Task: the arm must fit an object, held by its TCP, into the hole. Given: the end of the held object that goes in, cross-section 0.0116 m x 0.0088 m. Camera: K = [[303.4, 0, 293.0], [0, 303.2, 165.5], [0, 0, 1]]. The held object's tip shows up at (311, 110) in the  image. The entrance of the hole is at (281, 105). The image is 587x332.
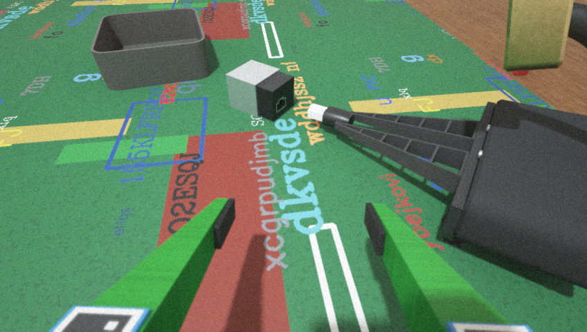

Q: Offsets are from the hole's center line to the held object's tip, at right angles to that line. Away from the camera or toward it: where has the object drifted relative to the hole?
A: Away from it

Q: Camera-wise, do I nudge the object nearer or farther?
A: nearer

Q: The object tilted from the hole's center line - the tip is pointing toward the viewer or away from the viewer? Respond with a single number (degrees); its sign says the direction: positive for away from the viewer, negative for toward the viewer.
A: 3

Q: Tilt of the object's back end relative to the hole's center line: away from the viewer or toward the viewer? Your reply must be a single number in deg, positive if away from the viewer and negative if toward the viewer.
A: -3

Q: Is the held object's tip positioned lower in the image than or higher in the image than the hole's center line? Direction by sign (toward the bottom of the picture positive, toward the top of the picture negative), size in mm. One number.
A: -4.6

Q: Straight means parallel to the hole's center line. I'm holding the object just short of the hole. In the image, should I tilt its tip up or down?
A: Up

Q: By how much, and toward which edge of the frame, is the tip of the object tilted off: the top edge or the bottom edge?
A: 3° toward the bottom edge

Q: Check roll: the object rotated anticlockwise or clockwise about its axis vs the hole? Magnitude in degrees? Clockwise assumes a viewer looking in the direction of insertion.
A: Hard to tell from this view: probably between 29 degrees clockwise and 5 degrees anticlockwise. I'd look again from closer, or from another side.
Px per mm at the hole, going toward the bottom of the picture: 1.2
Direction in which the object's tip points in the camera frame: [-0.83, -0.34, 0.44]
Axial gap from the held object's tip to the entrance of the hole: 26.9 mm
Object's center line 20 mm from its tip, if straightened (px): (331, 118)
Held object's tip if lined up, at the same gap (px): (307, 115)
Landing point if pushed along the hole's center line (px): (284, 100)
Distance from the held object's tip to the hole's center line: 6.2 mm
